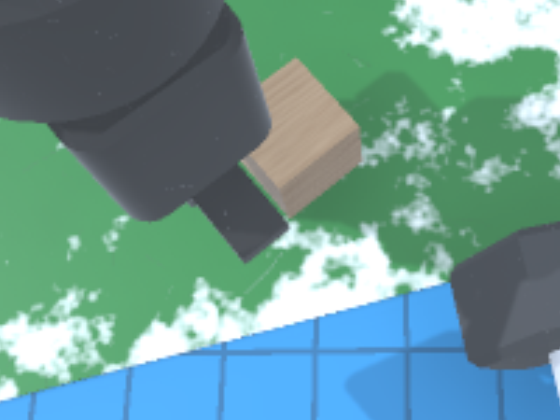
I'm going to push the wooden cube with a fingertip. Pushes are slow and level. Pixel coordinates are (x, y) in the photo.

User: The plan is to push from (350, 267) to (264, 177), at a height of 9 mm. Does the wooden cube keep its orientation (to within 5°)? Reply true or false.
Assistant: false
